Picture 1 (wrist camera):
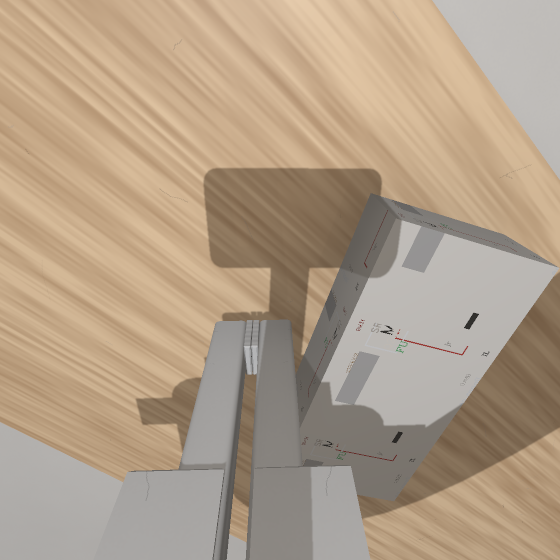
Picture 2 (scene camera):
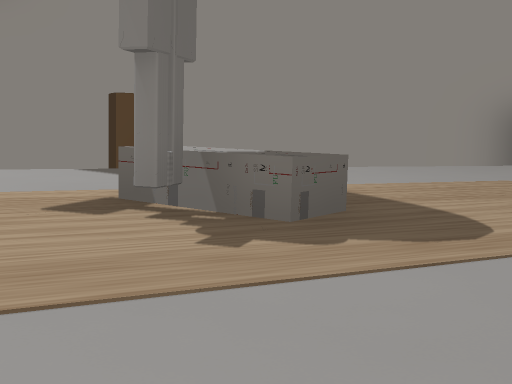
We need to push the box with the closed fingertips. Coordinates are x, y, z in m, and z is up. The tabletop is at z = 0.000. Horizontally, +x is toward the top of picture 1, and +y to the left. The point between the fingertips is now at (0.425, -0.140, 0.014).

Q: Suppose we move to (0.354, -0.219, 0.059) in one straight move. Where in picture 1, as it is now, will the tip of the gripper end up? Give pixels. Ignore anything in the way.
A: (460, 551)

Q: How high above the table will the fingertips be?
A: 0.059 m

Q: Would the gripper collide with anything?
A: Yes.

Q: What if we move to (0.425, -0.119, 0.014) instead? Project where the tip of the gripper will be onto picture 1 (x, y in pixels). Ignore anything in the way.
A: (200, 333)

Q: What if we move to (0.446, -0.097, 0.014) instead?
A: (136, 288)

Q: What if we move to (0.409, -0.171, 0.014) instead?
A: (329, 364)

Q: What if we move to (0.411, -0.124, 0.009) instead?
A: (218, 354)
